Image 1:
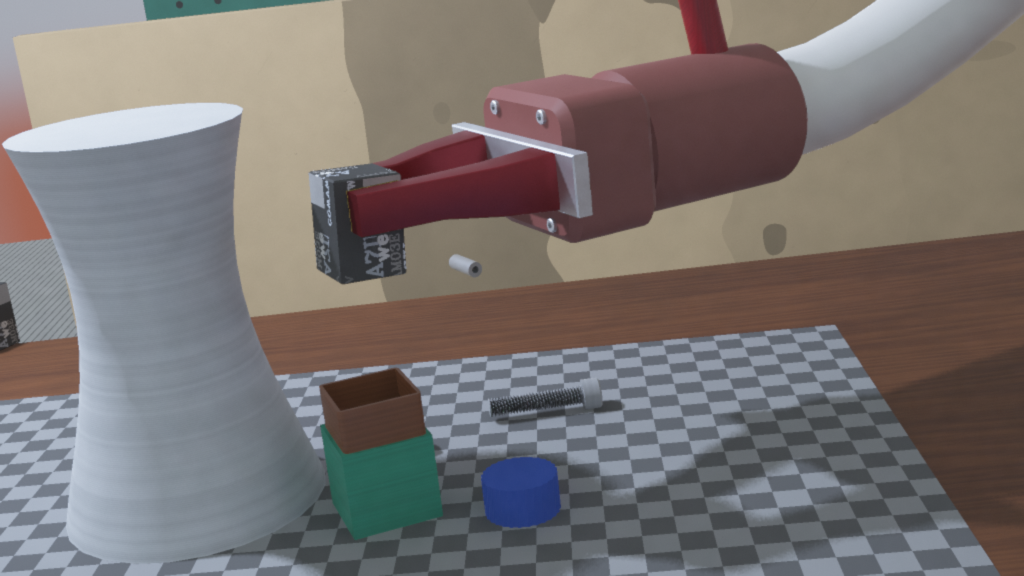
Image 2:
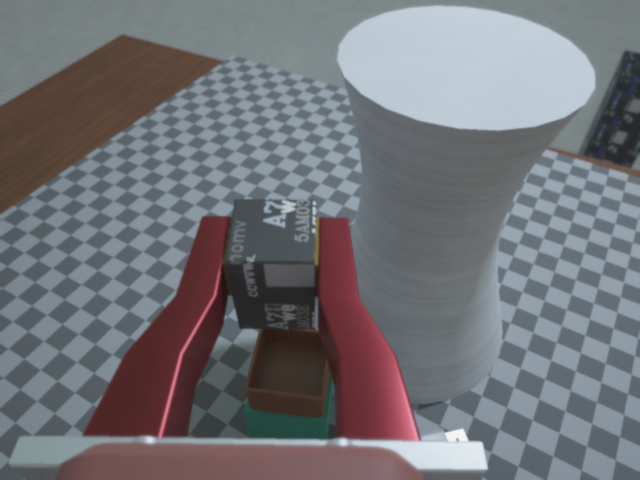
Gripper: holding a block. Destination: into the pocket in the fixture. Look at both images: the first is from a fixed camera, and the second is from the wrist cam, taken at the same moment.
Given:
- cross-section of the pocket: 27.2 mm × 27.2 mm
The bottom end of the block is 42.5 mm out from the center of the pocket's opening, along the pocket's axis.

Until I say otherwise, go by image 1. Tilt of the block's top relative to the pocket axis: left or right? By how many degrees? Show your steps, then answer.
Bottom at (361, 272)
30 mm back along its center line: (354, 185)
If it were straight, that would be at (348, 186)
The difference has a component of 6.1 px right
At about 3.03 px/mm, that's 6.1 / 3.03 = 2.0 mm
Its top leans asin(2.0 / 30) = 4° that way, so its bottom points left
So: Right, 4 deg
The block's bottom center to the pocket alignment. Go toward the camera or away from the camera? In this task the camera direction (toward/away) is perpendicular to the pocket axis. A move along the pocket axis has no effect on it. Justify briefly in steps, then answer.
Image 1: bottom at (361, 272), pocket at (368, 388)
Image 2: bottom at (279, 298), pocket at (290, 359)
Let g be the gap along the axis, d the offset away from image 1's camera, and s the offset to the right in image 1
s ≈ 3.3 mm
In image 1 it looks 39.4 mm out along the axis: 0.93 g + 0.36 d = 39.4
In image 2 it looks -2.1 mm across the axis (right is positive): 0.9 d - 0.43 s = -2.1
Solving: g = 42.7 mm, d = -0.8 mm
So: Away
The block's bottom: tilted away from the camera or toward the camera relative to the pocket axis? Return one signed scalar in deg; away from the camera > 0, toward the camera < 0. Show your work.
If it were straight, the block would be seen about 74° from end-on
It's seen about 75° from end-on
Its top leans 75 - 74 = 1° away from the camera, so its bottom points toward the camera
So: -1
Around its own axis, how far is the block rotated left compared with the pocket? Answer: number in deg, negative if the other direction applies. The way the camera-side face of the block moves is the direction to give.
-7
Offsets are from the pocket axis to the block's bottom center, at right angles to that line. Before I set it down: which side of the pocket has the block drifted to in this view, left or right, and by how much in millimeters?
Right, 3.3 millimeters
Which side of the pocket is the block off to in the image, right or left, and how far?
Right, 3.3 mm
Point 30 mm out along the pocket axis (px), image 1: (356, 307)
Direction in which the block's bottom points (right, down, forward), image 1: [0.04, 0.96, 0.27]
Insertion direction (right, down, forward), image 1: [0.10, 0.95, 0.30]
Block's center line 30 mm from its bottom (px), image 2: (273, 239)
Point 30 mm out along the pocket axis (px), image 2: (287, 314)
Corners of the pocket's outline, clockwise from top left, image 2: (263, 326), (329, 334), (320, 396), (247, 387)
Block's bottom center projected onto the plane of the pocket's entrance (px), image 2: (285, 366)
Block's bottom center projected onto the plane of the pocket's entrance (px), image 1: (378, 388)
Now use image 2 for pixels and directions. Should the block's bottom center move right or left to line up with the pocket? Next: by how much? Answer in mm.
Right, 2.1 mm
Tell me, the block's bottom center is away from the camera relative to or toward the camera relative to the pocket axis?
Toward
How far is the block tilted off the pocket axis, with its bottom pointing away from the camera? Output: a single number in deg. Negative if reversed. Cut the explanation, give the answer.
4
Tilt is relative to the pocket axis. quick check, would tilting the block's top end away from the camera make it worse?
no
